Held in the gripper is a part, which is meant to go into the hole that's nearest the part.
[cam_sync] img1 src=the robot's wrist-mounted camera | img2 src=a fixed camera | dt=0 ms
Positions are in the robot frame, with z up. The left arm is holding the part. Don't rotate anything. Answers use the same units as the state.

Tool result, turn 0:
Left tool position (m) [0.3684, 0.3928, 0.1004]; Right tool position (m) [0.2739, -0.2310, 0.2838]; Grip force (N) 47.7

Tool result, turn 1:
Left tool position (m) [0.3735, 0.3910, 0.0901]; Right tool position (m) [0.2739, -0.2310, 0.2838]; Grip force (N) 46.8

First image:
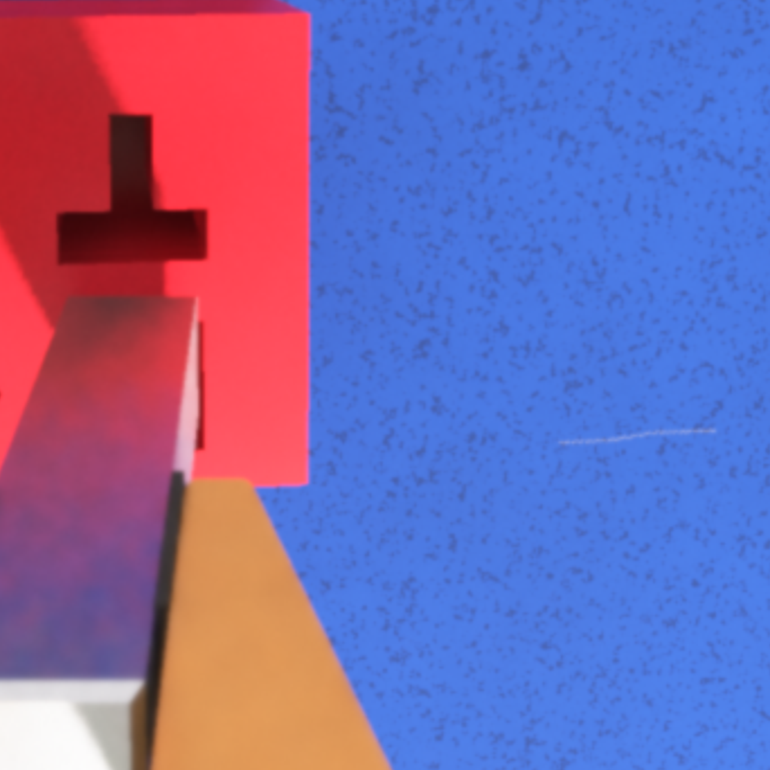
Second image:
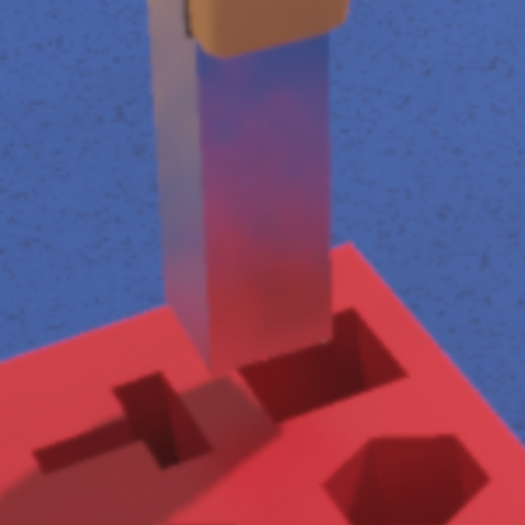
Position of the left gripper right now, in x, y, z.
[0.3735, 0.3910, 0.0901]

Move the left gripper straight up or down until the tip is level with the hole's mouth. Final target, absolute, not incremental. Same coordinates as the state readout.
[0.3735, 0.3910, 0.0813]

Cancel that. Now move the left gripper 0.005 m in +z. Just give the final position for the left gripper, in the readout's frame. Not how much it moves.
[0.3735, 0.3910, 0.0951]
